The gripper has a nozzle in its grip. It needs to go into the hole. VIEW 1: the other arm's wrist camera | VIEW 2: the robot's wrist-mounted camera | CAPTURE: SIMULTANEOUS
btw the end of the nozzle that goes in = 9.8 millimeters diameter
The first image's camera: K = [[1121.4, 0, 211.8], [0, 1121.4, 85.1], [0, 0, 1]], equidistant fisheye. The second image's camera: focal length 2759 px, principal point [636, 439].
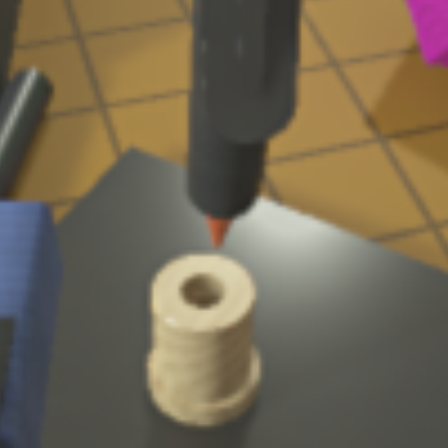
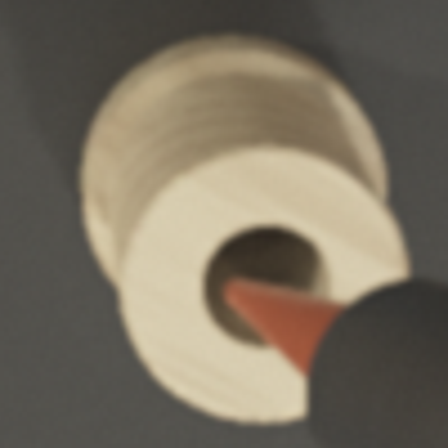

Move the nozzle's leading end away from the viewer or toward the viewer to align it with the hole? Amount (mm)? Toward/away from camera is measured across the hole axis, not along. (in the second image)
away, 4.2 mm

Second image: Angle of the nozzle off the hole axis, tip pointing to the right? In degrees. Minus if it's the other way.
-19

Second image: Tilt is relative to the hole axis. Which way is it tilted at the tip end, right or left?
left
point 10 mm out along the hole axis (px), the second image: [278, 321]
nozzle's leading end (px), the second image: [236, 291]
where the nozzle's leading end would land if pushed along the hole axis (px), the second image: [224, 249]
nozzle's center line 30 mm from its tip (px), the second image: [409, 387]
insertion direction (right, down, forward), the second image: [-0.22, -0.34, 0.92]
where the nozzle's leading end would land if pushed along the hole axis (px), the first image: [217, 279]
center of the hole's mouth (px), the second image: [266, 286]
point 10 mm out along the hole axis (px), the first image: [203, 262]

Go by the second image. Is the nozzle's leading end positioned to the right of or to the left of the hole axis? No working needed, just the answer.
left

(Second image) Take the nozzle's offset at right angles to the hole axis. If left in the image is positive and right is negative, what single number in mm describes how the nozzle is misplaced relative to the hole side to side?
+2.5 mm
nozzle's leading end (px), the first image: [217, 244]
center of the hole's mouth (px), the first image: [203, 290]

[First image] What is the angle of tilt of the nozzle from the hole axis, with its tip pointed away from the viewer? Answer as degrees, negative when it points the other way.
19

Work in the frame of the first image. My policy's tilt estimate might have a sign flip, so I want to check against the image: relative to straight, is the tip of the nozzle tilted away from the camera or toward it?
The tip is tilted away from the camera.

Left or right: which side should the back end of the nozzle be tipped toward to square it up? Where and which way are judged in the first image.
Left

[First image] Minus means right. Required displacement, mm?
3.4 mm

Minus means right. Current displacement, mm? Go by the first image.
-3.4 mm
